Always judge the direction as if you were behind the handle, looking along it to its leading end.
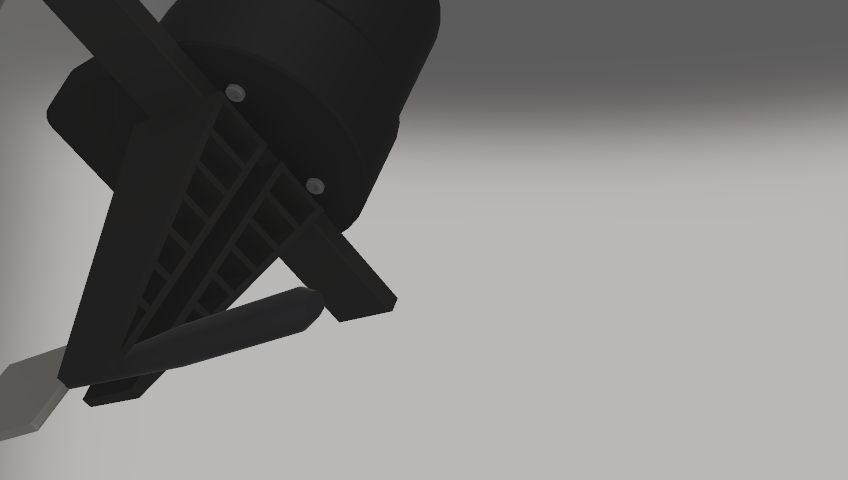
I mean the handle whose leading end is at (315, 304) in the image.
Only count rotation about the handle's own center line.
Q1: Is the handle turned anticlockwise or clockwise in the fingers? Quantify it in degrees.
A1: 7° anticlockwise
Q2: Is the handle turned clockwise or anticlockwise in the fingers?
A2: Anticlockwise
